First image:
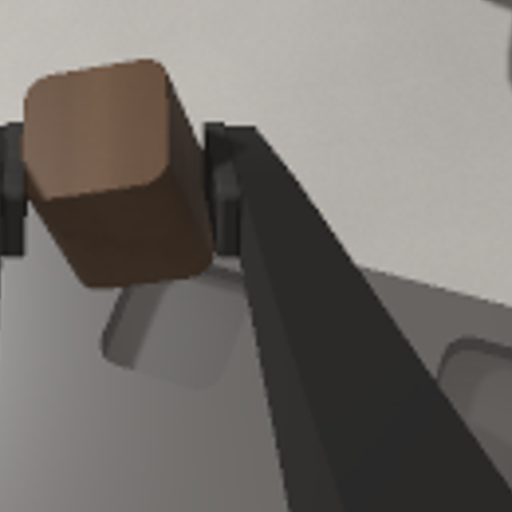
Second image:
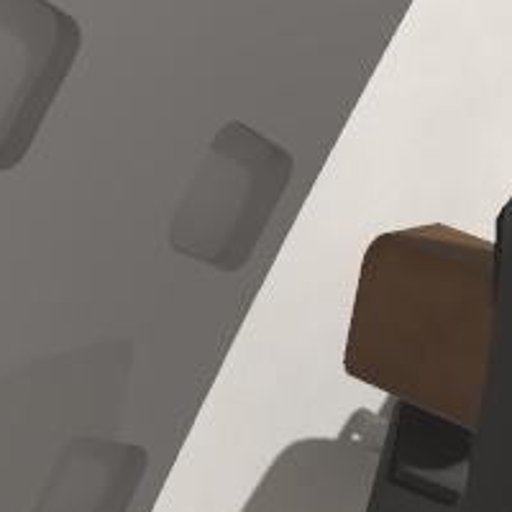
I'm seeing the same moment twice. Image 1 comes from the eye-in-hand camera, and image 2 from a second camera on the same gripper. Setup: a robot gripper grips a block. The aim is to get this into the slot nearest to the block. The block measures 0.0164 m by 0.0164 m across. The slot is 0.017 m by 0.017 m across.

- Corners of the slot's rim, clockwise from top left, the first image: (140,244), (259,277), (214,396), (92,357)
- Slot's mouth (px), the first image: (176,317)
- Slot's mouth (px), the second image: (232,199)
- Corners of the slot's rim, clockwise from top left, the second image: (226,113), (300,159), (239,277), (159,243)

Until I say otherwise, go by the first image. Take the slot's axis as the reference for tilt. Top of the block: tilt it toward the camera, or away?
Toward

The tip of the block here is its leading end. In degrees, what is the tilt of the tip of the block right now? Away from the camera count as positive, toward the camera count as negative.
-3°

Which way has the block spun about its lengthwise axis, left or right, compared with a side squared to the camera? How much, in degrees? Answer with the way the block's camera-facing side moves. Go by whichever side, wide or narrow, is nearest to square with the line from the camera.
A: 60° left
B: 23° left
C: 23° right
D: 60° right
B

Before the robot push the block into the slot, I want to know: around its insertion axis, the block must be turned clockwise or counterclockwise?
Clockwise

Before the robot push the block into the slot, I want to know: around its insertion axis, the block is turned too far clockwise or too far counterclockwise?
Too far counterclockwise
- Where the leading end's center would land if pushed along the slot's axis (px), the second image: (226,208)
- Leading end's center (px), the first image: (144,222)
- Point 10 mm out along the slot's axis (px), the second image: (291,229)
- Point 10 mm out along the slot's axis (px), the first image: (161,283)

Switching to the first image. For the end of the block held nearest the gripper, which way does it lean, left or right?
left

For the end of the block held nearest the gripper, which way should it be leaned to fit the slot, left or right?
right
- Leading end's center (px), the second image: (395,297)
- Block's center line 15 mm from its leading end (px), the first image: (108,153)

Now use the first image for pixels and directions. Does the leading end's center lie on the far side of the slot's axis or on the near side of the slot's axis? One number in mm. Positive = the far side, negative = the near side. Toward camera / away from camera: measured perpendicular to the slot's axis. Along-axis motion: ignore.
-1.1

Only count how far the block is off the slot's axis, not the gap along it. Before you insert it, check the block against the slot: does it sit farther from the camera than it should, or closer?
Closer
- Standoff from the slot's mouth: 27.0 mm
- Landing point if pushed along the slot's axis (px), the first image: (185,321)
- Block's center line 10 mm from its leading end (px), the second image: (471,328)

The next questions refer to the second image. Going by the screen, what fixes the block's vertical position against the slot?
Bring it higher
